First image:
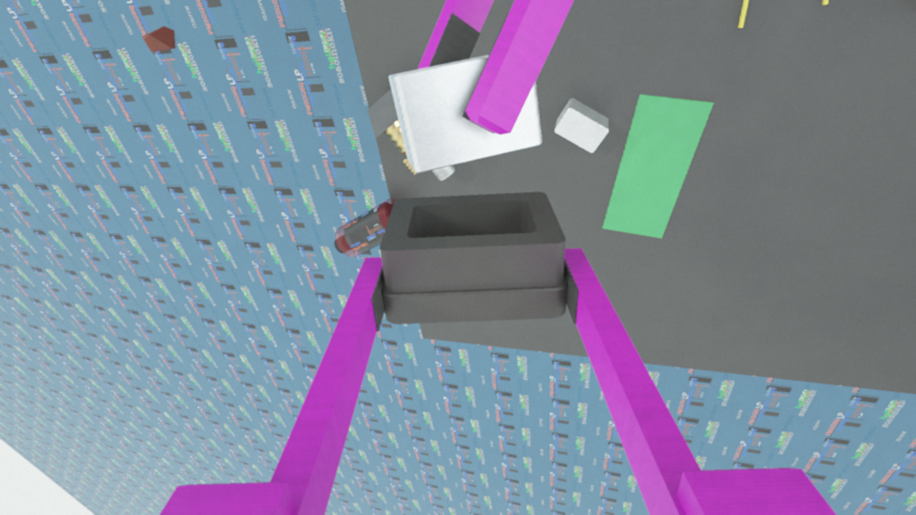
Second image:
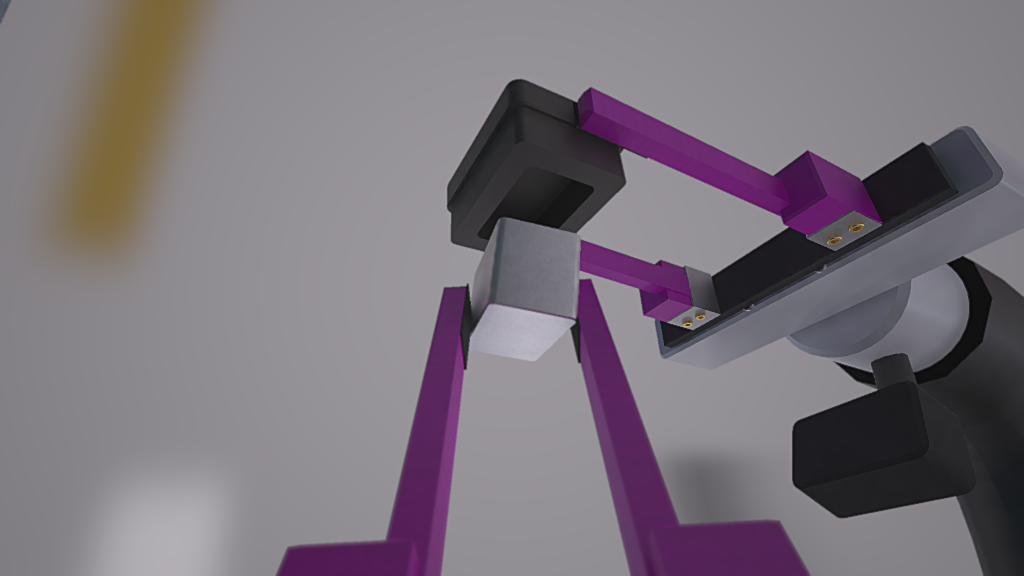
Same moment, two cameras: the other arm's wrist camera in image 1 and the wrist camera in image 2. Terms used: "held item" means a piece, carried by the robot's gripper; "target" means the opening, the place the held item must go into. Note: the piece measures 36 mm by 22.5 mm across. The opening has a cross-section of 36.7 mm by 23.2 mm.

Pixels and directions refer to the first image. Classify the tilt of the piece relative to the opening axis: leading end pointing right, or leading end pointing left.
right
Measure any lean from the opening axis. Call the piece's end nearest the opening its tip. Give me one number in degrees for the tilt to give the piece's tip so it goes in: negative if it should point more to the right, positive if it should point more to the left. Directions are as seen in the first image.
+8°
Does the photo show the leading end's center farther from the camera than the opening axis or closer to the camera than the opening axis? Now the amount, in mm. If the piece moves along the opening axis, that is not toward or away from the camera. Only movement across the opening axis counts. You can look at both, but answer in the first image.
5 mm farther
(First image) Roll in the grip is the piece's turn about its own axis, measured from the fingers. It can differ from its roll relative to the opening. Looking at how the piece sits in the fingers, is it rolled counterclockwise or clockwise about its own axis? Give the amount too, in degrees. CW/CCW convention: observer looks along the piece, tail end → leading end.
17° clockwise
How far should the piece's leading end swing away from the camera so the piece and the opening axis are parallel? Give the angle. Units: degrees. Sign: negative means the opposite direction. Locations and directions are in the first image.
5
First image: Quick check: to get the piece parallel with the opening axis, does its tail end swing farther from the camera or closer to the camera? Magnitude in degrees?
5° closer
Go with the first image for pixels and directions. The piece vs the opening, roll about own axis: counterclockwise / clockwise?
counterclockwise
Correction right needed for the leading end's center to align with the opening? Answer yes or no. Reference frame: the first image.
no
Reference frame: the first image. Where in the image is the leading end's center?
(471, 152)
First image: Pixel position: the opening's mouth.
(470, 218)
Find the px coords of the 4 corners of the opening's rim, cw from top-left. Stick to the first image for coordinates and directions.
(413, 205), (527, 200), (537, 232), (406, 238)
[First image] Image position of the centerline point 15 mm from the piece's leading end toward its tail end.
(462, 98)
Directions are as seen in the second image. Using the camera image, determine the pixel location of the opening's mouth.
(532, 213)
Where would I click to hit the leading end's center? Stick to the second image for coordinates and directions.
(523, 257)
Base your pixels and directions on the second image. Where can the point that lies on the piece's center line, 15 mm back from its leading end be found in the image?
(518, 304)
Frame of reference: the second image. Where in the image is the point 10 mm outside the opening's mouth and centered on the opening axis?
(534, 239)
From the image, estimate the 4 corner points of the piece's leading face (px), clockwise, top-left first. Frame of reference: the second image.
(500, 214), (583, 234), (541, 290), (473, 275)
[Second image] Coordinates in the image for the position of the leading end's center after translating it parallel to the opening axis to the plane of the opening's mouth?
(519, 207)
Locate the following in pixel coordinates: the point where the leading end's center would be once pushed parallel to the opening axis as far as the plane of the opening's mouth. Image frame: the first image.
(474, 210)
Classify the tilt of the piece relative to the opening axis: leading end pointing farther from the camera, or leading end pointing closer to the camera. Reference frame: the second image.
closer
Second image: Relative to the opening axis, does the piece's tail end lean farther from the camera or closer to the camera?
farther
